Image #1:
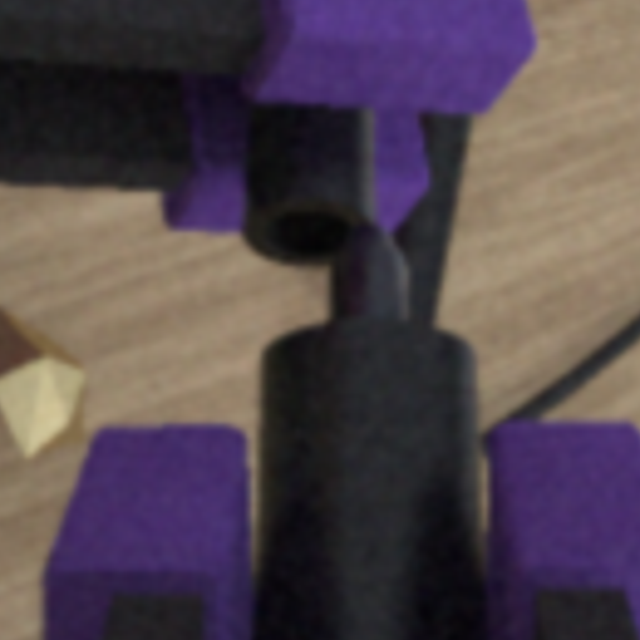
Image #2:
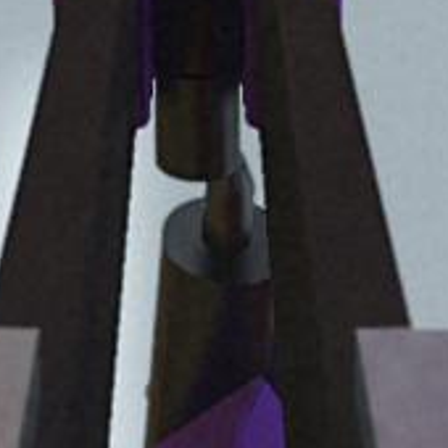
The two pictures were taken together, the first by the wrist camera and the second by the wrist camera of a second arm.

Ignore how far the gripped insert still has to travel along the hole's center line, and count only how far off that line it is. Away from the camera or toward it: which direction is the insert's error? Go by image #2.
Away from the camera.
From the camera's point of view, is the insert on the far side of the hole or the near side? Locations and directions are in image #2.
The far side
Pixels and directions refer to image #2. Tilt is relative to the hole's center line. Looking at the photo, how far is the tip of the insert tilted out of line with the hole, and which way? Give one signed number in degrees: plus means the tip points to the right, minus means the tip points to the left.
5°
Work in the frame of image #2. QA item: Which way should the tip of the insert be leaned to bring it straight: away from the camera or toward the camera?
The tip should be leaned 2° away from the camera.
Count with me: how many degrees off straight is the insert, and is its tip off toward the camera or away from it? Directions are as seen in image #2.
2 degrees, toward the camera.
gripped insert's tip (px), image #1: [367, 231]
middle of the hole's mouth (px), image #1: [308, 234]
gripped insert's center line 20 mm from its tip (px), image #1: [369, 580]
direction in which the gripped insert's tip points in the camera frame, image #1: [-0.01, -0.85, 0.52]
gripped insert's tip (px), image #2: [233, 154]
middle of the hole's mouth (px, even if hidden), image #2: [197, 157]
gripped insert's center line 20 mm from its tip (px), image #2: [214, 362]
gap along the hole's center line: 1.1 mm
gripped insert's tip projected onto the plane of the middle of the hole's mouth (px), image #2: [233, 142]
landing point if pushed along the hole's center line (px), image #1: [367, 214]
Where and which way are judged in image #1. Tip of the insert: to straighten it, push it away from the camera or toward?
Away
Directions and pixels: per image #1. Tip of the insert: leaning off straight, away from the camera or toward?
Toward
